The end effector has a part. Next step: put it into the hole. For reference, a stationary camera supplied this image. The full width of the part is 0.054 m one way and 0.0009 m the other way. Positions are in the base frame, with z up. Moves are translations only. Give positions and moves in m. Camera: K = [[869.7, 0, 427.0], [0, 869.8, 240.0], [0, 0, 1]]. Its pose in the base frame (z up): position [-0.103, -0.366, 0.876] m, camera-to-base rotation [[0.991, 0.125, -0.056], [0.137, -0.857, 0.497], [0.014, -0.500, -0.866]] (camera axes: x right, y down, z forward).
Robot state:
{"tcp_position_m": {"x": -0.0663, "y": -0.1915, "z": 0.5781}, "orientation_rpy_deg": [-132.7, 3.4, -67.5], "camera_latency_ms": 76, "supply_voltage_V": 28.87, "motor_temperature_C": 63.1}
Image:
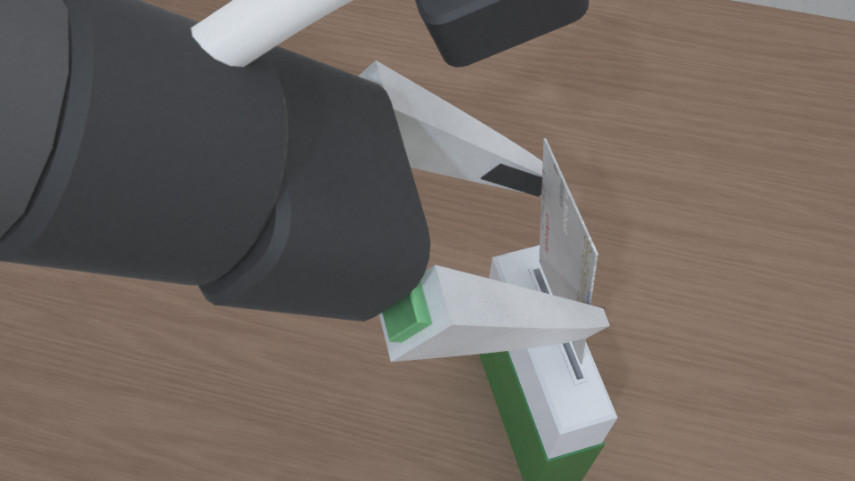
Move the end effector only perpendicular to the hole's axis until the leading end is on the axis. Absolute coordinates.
{"x": -0.0657, "y": -0.1919, "z": 0.5781}
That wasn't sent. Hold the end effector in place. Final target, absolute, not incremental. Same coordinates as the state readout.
{"x": -0.0663, "y": -0.1915, "z": 0.5781}
